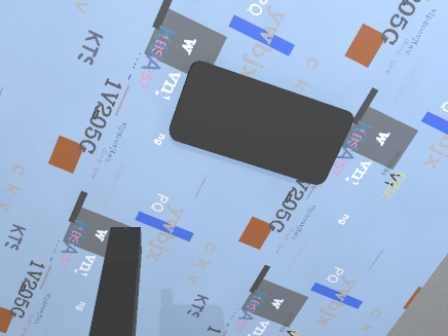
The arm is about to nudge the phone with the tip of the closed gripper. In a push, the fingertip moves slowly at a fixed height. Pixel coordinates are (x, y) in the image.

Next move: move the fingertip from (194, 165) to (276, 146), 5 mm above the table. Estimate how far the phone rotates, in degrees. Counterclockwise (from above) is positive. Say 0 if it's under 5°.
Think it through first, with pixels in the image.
In the image, it goes mostly right.
The center of mass is at (260, 124).
The push's line passes below the center of mass.
Pushing right, below the center of mass, turns it counterclockwise.
Answer: 15
